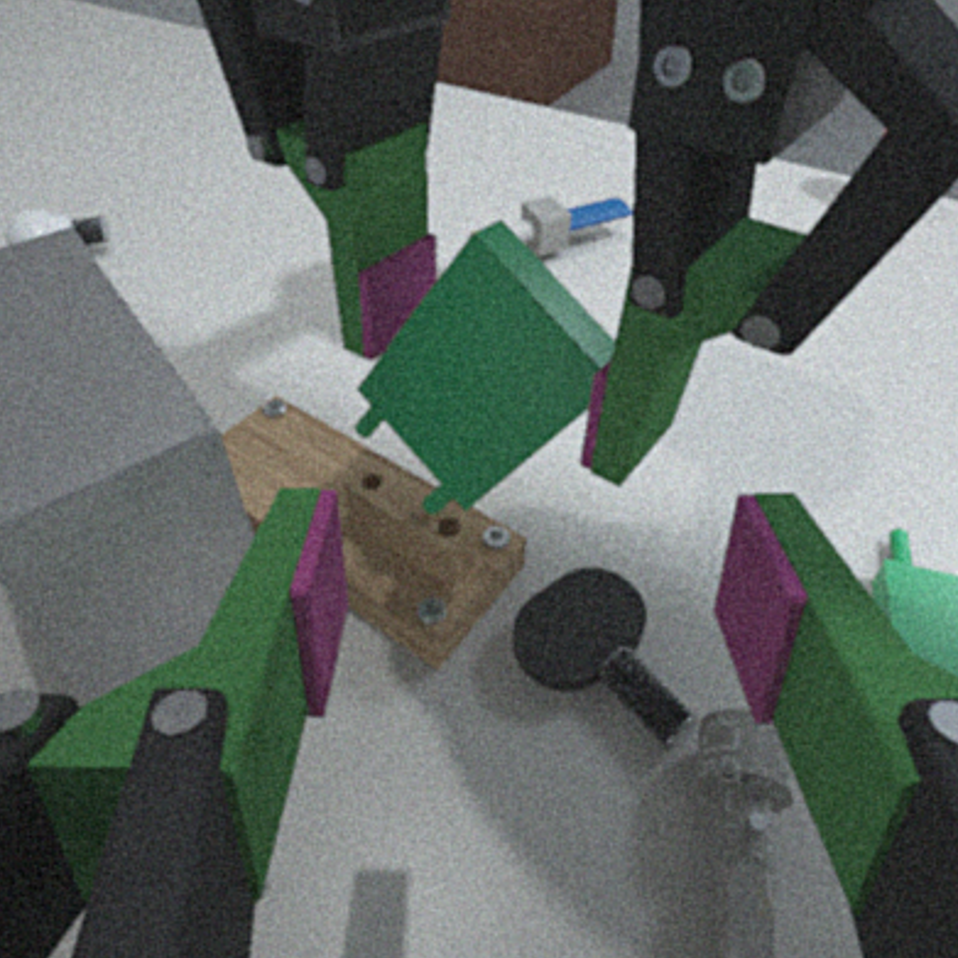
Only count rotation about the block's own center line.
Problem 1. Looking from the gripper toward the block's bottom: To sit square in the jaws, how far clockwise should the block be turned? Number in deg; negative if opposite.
+3
